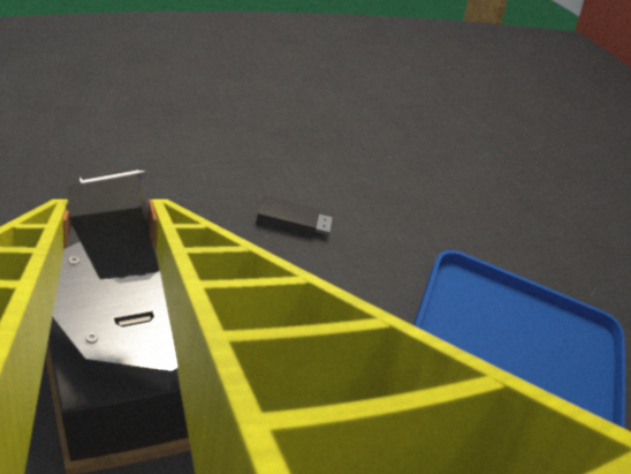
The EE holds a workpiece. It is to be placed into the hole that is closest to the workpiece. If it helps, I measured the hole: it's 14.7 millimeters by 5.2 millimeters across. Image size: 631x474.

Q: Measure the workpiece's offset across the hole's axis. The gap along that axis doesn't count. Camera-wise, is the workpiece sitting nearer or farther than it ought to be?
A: nearer
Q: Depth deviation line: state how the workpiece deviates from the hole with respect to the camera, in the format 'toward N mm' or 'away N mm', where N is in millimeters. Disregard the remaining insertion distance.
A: toward 3 mm
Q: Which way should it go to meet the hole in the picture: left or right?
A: Right
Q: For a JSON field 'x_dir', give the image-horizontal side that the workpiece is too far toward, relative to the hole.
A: left
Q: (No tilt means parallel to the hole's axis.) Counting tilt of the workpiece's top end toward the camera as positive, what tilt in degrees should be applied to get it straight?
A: -17°
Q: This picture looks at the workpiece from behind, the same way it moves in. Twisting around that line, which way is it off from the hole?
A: Clockwise.
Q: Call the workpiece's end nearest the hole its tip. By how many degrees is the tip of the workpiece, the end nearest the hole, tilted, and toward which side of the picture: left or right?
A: 10° to the right
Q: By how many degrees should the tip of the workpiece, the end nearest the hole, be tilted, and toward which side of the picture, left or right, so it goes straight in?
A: 10° to the left
